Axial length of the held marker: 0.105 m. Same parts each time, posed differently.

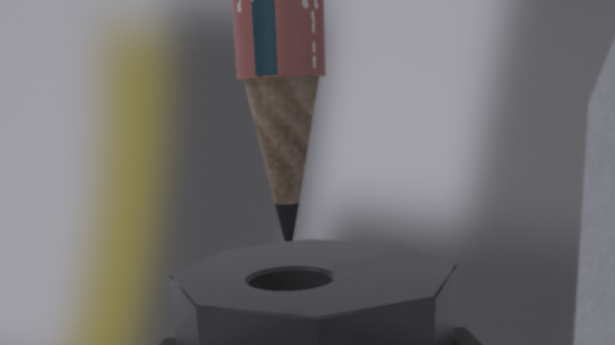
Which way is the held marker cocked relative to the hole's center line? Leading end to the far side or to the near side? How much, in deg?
0.0°
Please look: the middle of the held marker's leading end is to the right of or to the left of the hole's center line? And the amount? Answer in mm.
0 mm
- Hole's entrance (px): (290, 277)
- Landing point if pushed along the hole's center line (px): (290, 277)

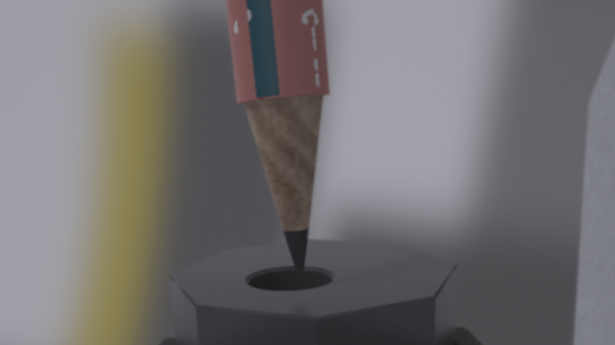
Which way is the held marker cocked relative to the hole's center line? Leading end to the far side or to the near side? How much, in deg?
Near side, 3.0°
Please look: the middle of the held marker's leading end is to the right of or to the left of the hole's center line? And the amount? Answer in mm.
Right, 2 mm
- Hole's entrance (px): (290, 277)
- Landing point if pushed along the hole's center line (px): (300, 289)

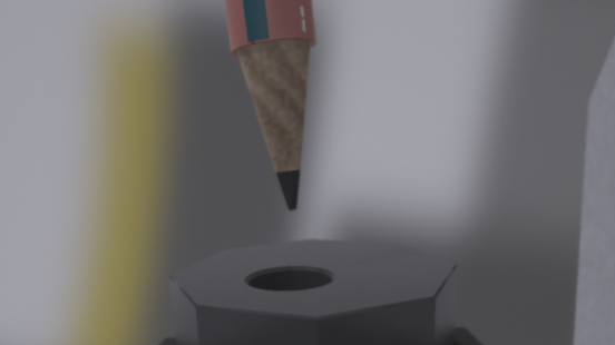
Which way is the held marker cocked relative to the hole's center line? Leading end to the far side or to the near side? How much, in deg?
Near side, 6.6°
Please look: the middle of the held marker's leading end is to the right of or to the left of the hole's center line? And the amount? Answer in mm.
Right, 1 mm
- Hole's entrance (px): (290, 277)
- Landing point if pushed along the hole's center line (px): (295, 274)

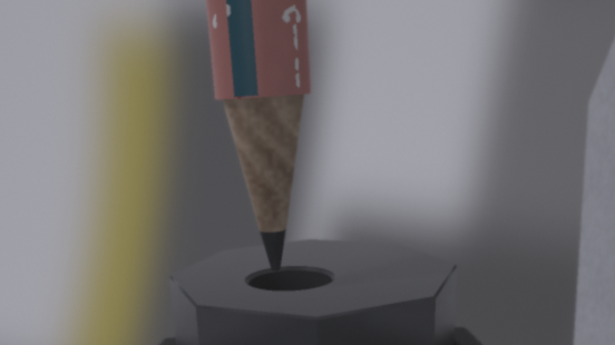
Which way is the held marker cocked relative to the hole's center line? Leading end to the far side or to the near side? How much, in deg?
Far side, 0.4°
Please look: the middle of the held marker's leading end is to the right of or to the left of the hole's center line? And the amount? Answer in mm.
Left, 2 mm
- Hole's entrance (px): (290, 277)
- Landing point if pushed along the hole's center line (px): (276, 293)

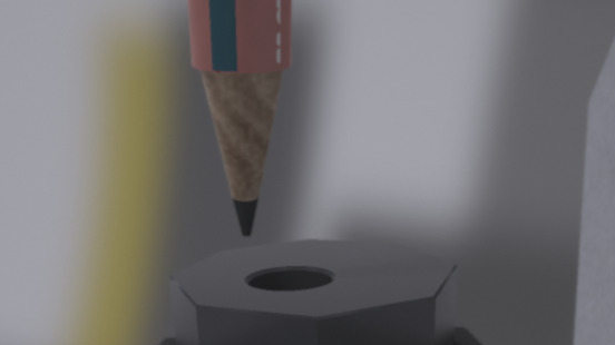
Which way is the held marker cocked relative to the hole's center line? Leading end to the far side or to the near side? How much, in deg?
Far side, 12.1°
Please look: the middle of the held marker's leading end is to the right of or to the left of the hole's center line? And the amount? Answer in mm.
Left, 7 mm
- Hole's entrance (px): (290, 277)
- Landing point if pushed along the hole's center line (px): (250, 287)

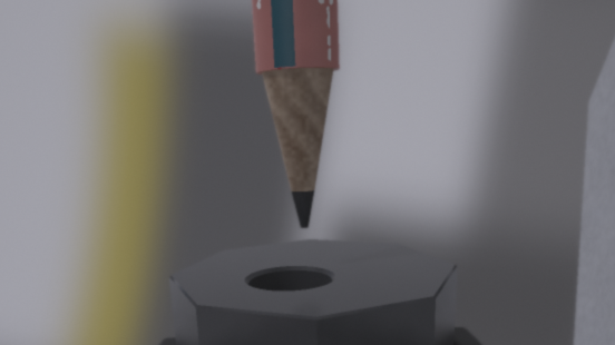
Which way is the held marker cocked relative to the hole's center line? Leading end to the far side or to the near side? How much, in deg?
Near side, 2.7°
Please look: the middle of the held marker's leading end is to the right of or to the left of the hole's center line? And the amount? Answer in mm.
Right, 3 mm
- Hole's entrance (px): (290, 277)
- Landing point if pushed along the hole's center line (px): (306, 268)
